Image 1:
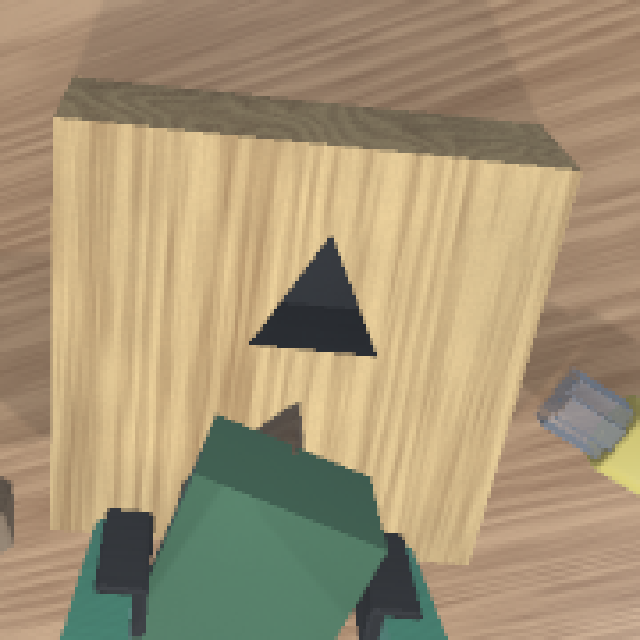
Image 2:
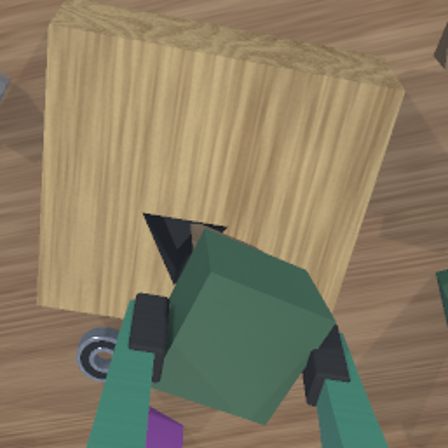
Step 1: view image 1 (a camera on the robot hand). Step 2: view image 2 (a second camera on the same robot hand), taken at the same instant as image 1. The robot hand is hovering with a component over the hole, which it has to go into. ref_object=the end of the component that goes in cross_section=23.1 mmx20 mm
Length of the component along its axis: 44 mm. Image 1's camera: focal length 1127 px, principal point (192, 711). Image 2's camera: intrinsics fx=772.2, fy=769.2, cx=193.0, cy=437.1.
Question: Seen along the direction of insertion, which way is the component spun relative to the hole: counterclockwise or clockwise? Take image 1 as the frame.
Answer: It's spun clockwise.
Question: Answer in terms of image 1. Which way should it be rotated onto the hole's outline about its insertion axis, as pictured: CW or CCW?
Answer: CCW
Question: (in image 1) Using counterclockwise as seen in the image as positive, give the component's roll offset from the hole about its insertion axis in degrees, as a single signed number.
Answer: -15.9
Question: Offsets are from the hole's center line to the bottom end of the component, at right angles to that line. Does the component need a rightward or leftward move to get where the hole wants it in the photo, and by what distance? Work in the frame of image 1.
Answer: Rightward, 11.2 mm
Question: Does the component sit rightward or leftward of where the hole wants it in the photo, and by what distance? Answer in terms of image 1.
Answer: Leftward, 11.2 mm
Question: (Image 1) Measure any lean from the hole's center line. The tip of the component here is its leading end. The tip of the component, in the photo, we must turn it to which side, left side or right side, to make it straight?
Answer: left
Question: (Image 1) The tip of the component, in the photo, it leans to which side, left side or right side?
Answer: right
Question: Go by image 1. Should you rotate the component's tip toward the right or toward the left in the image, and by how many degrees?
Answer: Toward the left, 4.9°
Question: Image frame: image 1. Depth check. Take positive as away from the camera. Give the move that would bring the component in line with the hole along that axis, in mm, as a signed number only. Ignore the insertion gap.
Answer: -10.6
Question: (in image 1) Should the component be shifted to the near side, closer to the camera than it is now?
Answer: Yes
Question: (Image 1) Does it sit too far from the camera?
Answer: Yes.
